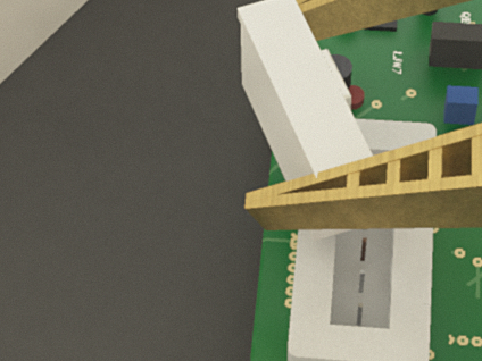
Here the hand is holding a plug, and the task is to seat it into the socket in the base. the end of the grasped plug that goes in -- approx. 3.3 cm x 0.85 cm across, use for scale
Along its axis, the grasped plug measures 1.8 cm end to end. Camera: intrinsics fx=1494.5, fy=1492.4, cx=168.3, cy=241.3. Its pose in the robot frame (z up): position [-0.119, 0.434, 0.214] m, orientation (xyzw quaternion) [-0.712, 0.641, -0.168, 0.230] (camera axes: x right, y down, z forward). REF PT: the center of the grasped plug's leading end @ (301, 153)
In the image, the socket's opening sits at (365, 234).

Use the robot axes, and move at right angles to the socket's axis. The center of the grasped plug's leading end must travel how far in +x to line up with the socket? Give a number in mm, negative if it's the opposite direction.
-12
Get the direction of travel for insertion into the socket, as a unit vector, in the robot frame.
[0.00, 0.00, -1.00]
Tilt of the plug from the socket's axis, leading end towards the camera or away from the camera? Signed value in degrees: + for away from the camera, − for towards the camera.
0
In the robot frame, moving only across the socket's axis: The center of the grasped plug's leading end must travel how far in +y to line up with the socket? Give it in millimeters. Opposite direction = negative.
-11
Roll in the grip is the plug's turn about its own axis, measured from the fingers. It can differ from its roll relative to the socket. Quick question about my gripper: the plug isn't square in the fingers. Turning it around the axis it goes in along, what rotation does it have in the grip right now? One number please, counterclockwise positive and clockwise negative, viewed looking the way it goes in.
25°
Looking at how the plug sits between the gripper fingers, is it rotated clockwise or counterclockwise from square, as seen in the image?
Counterclockwise
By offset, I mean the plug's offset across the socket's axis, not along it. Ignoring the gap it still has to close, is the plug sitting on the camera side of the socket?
No
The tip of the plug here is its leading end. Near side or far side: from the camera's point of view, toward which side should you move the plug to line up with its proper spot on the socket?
Near side
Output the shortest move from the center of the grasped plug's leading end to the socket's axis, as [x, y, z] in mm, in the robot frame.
[-12.0, -11.0, 0.0]
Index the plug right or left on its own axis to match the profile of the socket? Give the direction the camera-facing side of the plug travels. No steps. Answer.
left
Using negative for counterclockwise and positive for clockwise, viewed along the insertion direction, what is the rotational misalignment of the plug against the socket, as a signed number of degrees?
-25°
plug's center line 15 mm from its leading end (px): (303, 94)
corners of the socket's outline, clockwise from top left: (342, 147), (398, 150), (389, 329), (329, 324)
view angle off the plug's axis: 36 deg
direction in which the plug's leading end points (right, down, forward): [0.05, 0.54, 0.84]
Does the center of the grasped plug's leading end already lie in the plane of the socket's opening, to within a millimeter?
no
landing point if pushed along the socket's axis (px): (300, 168)
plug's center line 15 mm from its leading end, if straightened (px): (303, 94)
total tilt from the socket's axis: 0 deg
